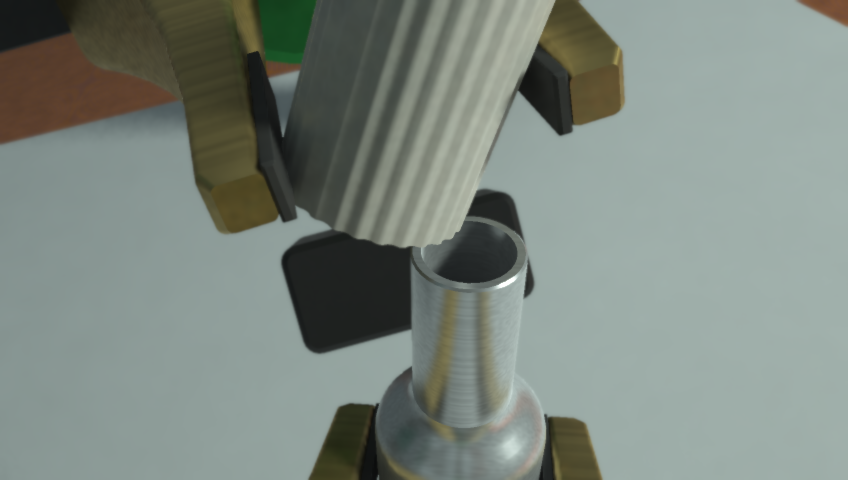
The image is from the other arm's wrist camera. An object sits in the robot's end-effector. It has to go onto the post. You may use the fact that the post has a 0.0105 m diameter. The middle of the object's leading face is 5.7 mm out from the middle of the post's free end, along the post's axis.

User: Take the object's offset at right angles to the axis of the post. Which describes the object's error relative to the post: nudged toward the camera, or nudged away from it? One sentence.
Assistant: It's nudged away from the camera.
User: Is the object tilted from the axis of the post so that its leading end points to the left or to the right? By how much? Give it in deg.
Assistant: 18° left
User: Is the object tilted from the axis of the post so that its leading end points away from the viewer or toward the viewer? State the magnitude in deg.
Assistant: 8° toward
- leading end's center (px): (371, 190)
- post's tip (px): (469, 250)
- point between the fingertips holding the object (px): (423, 148)
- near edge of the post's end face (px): (472, 290)
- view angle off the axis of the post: 50°
